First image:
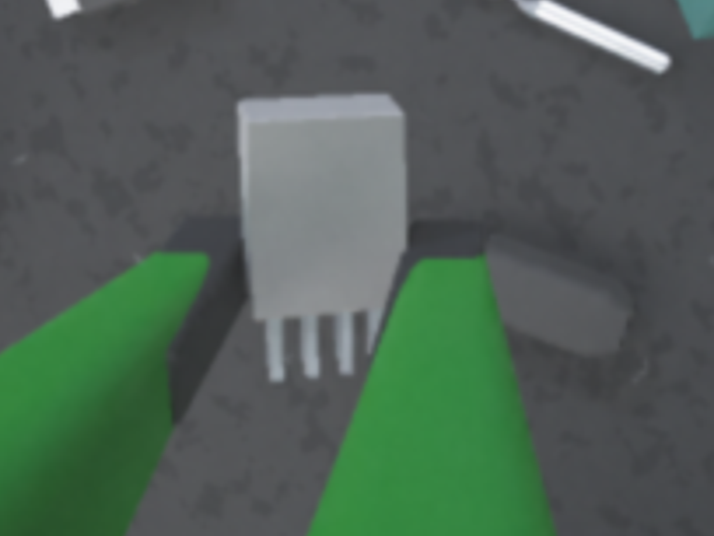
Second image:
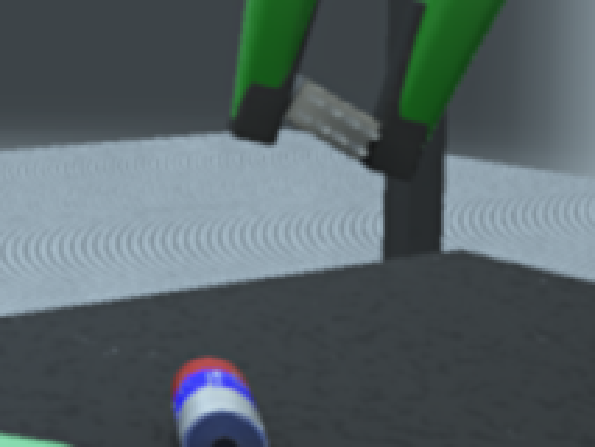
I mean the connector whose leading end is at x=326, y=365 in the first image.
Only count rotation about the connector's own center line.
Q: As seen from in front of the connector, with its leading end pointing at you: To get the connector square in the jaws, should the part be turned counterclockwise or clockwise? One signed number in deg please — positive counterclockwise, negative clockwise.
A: 18
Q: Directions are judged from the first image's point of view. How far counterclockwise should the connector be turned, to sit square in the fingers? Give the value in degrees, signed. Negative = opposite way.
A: -18
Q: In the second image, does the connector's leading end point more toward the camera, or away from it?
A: Toward
